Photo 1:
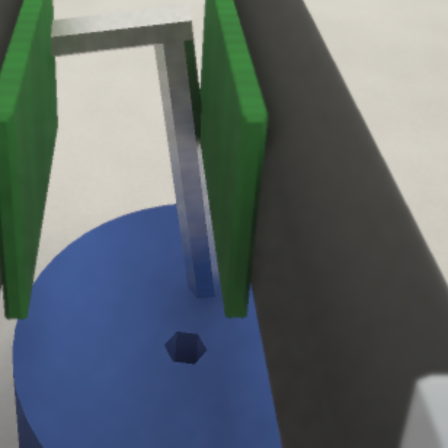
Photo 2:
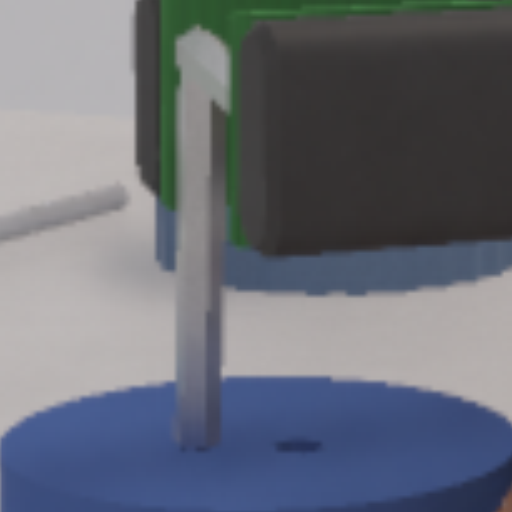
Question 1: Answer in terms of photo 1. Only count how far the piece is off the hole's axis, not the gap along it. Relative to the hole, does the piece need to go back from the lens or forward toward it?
Forward toward the lens, 7.9 mm.
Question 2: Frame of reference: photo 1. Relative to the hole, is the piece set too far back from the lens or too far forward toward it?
Too far back from the lens, 7.9 mm.
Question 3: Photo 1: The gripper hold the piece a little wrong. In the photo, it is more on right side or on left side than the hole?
Right side
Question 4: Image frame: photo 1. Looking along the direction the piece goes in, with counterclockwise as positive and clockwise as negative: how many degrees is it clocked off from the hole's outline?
8°
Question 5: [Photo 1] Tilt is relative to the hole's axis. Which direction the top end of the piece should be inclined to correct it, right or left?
It should be inclined to the right.
